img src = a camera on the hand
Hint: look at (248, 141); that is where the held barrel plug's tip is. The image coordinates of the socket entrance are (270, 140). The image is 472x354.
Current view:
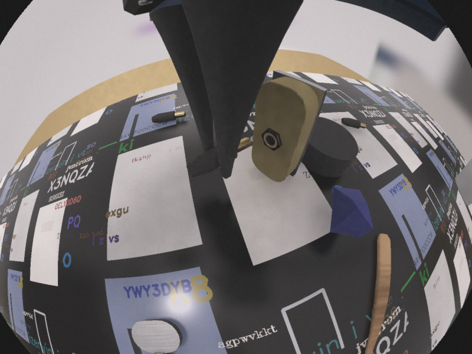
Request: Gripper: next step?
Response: Tilt the held barrel plug's tail end 7° down in the image and 2° towards the camera, pivoting on its tip. Shift the held barrel plug 6 mm down in the image and 8 mm towards the camera. Then push it straight in.
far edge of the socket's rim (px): (267, 142)
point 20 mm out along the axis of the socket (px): (243, 160)
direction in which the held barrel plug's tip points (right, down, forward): [0.81, -0.47, 0.36]
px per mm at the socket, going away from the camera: 1.3
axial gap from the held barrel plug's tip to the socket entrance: 7 mm
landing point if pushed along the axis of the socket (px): (256, 136)
